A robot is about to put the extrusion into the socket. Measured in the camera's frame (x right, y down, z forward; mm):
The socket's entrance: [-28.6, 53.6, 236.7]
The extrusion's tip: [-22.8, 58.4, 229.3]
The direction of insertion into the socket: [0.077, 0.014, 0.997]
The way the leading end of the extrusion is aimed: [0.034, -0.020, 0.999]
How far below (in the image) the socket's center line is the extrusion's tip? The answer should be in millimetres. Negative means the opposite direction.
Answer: 4.8

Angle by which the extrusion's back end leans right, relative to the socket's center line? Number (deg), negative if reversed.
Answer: 2

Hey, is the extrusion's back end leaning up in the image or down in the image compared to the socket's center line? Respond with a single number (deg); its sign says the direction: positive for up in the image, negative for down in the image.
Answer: -2

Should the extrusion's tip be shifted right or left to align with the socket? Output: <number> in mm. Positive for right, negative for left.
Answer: -6.3
